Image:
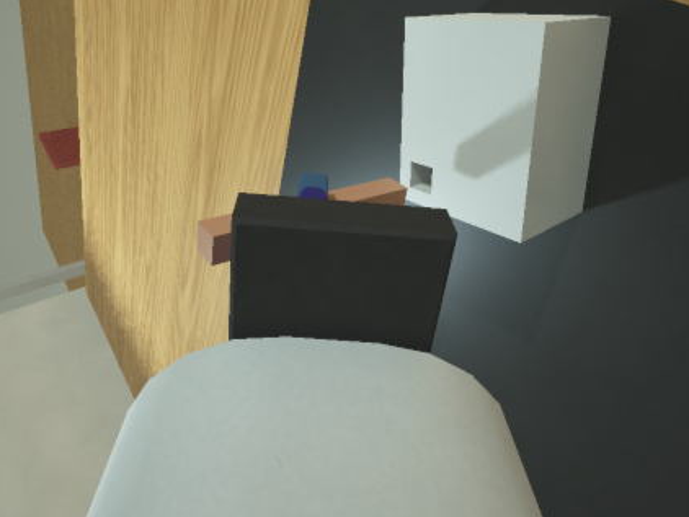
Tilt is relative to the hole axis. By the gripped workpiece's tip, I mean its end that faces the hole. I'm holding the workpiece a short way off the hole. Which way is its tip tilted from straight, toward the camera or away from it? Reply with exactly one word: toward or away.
away

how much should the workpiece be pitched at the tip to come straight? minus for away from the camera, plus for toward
+2°

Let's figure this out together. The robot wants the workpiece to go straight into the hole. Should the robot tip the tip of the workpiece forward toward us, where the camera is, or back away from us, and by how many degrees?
Forward toward us, 2 degrees.

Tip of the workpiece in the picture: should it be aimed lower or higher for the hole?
higher

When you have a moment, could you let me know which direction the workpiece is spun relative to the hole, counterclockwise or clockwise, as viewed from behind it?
Clockwise

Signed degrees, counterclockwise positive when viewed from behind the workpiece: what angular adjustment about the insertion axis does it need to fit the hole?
+9

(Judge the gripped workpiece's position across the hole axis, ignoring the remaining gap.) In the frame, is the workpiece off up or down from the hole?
down

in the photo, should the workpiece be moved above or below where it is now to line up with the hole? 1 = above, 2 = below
1

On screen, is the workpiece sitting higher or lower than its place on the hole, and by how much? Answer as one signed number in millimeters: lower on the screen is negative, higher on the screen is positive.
-2.7 mm
